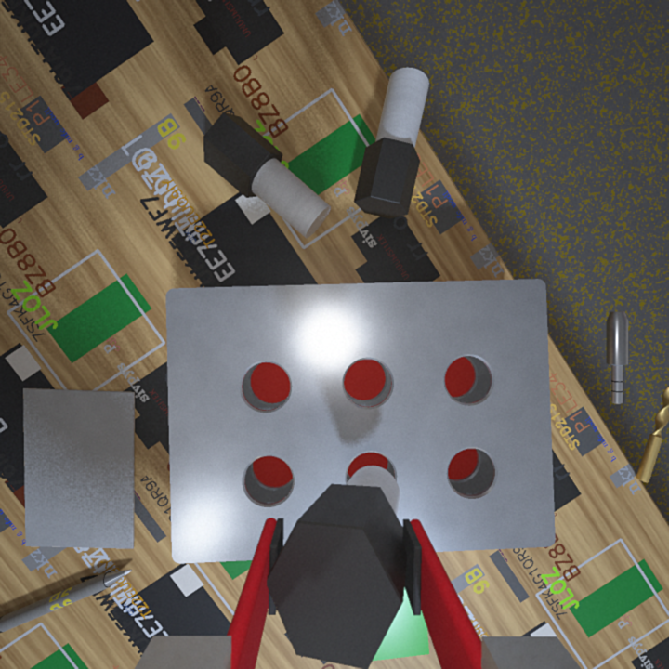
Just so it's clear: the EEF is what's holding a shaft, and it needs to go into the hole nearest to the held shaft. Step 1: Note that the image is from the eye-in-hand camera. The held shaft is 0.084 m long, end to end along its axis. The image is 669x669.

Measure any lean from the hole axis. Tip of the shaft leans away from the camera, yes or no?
Yes
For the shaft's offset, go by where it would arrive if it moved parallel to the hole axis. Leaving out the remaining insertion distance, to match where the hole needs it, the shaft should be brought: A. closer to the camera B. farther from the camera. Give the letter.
B
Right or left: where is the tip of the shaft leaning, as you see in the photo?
right
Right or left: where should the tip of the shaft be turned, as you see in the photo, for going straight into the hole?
left
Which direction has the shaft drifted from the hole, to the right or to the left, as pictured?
It has drifted to the left.
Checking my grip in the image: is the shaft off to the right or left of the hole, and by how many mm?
Left, 1 mm
